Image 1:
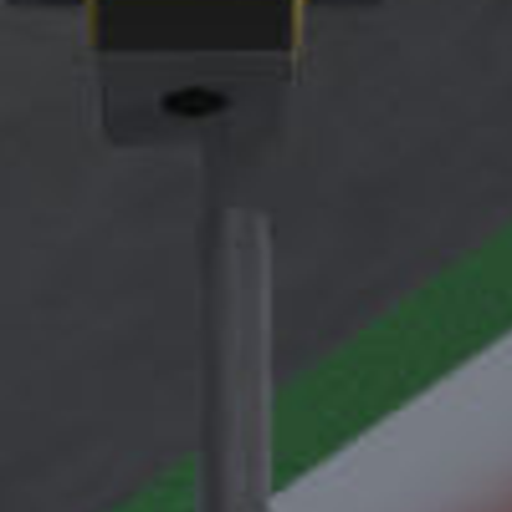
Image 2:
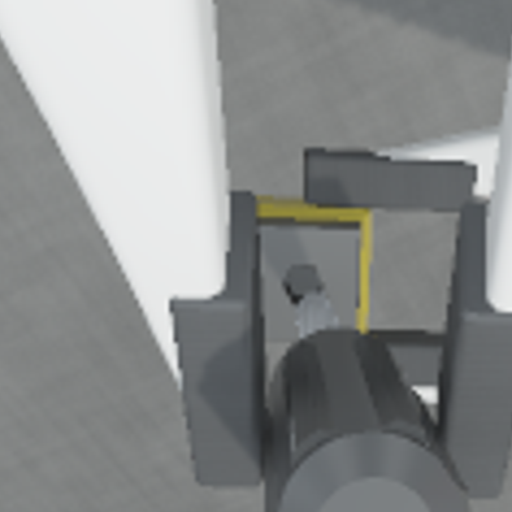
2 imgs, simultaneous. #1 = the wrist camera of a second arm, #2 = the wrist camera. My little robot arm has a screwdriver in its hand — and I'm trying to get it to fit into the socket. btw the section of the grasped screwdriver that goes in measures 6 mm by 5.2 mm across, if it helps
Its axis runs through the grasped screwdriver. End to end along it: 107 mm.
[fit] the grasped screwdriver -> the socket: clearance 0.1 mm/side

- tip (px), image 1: (231, 121)
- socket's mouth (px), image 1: (194, 104)
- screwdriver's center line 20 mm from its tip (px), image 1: (233, 328)
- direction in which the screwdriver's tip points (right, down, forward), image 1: [0.00, -0.95, 0.33]
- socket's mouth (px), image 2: (303, 285)
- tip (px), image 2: (315, 311)
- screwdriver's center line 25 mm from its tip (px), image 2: (323, 344)
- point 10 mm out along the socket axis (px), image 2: (300, 296)
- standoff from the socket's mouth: 2.7 mm
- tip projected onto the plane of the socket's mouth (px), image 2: (315, 307)
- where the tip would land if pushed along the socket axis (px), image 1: (230, 93)
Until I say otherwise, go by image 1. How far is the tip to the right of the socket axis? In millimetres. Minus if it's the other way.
3.2
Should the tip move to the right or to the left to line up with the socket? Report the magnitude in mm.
3.2 mm left
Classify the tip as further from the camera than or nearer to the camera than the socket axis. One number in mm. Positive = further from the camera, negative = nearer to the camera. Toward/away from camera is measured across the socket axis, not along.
-2.0
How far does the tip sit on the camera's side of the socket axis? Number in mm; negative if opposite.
2.0
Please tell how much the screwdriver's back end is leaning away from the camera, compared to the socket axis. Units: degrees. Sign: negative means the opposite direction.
-5
